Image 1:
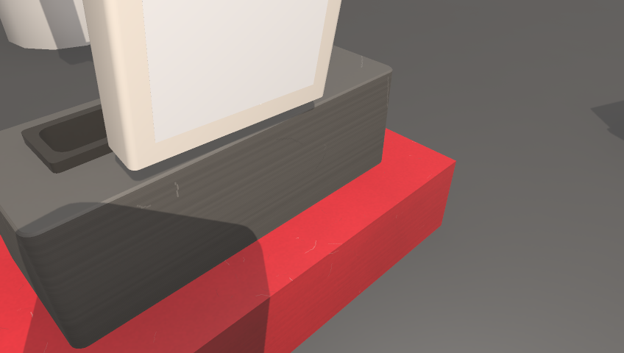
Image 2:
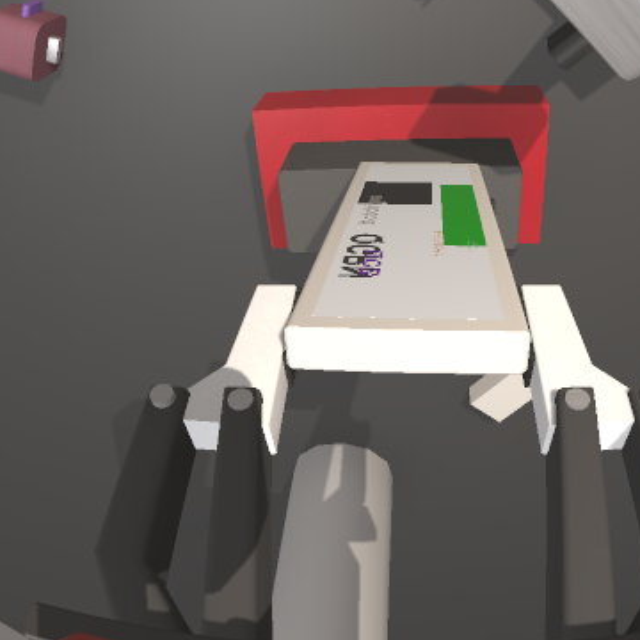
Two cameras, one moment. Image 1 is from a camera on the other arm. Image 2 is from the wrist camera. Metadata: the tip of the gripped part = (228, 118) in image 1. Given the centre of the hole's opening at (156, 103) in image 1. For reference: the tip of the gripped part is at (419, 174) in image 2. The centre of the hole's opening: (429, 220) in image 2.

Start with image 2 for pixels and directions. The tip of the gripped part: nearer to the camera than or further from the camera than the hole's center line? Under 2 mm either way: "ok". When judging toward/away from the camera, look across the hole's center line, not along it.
Nearer
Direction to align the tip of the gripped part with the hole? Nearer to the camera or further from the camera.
Further
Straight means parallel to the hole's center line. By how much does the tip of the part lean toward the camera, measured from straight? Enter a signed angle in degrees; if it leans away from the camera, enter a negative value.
-10°
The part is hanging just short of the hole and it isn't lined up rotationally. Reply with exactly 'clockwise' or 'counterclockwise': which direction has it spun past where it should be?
clockwise
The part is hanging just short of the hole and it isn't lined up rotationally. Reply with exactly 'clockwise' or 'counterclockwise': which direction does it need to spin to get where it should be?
counterclockwise
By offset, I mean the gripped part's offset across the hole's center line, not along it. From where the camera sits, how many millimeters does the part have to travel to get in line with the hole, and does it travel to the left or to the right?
3.8 mm, to the right
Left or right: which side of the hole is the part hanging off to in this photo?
left
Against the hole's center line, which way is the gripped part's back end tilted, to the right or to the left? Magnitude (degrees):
1° left
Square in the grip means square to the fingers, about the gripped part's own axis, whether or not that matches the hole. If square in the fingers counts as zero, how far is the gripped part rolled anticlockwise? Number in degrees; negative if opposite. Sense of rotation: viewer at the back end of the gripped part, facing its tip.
0
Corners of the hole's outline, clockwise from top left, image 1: (34, 131), (226, 66), (256, 80), (58, 155)
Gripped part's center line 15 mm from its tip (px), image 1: (230, 51)
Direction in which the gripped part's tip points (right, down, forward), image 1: [-0.15, 0.72, 0.67]
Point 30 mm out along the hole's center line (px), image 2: (431, 260)
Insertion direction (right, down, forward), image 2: [0.01, -0.50, 0.87]
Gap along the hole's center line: 3.7 mm
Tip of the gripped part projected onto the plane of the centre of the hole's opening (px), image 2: (419, 170)
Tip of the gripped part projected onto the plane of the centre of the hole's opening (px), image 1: (229, 134)
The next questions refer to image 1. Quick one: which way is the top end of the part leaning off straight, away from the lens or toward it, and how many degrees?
Toward the lens, 8°
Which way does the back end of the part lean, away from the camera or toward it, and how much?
Toward the camera, 8 degrees.
